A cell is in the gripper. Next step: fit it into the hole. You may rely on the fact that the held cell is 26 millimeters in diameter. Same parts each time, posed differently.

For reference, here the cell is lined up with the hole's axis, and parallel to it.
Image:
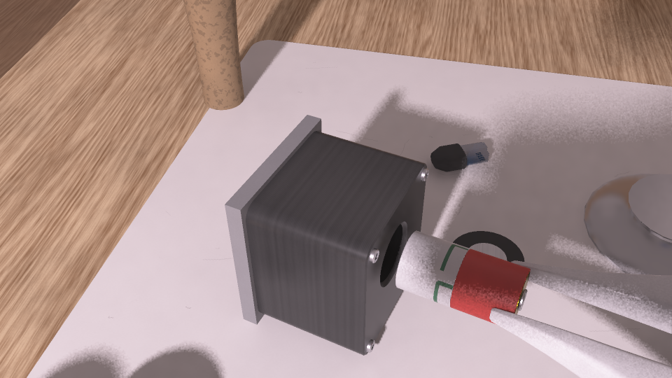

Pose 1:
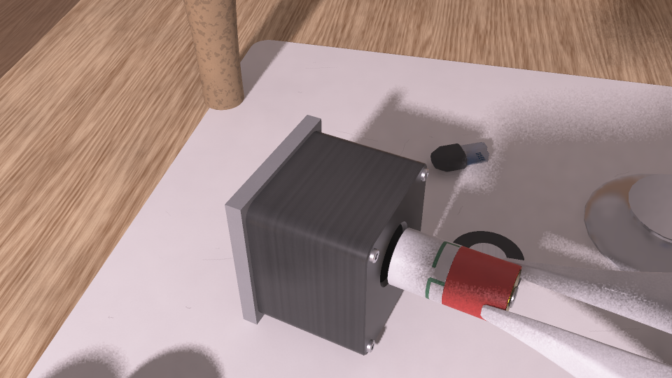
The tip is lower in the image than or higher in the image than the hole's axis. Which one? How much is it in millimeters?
higher, 0.2 mm

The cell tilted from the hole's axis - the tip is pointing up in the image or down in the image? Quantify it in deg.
0°
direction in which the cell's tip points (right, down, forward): [-0.89, -0.30, 0.34]
